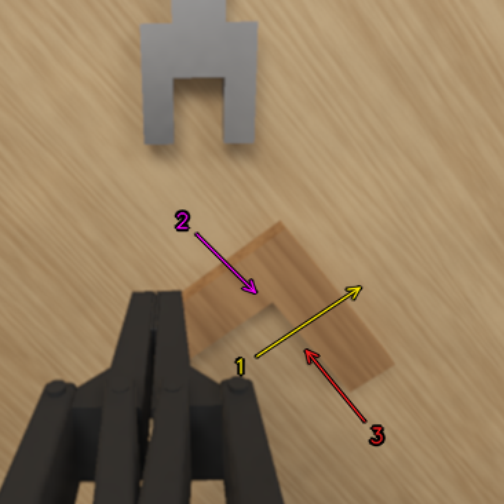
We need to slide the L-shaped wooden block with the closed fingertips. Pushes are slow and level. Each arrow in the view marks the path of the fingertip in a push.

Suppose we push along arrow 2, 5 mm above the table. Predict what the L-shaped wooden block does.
It slides along with almost no turn.
